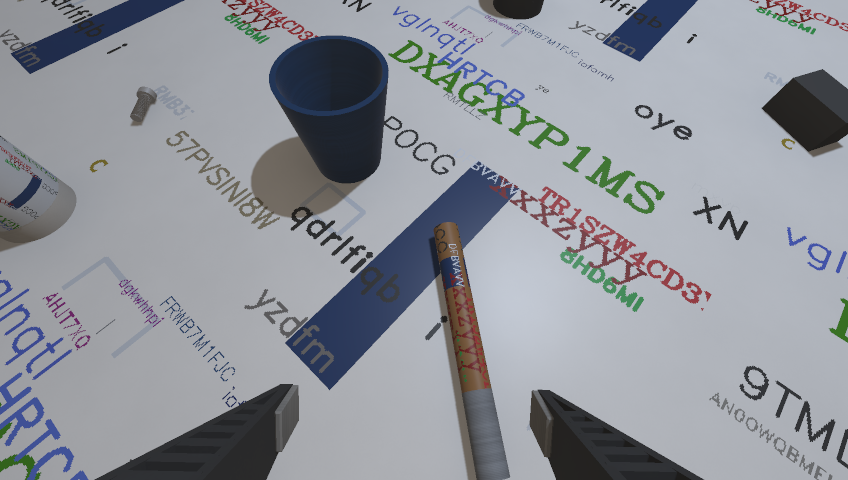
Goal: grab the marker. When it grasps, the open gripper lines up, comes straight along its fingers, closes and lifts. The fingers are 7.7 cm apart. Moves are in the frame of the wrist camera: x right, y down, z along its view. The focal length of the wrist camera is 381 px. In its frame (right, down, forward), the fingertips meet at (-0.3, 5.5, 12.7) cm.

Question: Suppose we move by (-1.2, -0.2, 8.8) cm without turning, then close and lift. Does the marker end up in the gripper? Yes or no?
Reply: No

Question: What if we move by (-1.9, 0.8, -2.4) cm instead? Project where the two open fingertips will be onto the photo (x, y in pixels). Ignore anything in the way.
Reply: (200, 469) and (486, 475)

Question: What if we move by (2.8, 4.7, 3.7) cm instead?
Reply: (393, 475) and (571, 479)

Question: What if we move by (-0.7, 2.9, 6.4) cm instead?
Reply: (326, 406) and (480, 409)

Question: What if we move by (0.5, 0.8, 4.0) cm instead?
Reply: (340, 381) and (516, 385)

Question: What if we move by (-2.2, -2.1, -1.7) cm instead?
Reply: (204, 354) and (471, 360)

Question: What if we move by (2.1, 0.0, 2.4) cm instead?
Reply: (371, 376) and (566, 381)

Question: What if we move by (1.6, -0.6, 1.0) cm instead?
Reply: (352, 374) and (566, 379)

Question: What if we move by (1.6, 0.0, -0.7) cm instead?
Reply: (344, 411) and (587, 416)
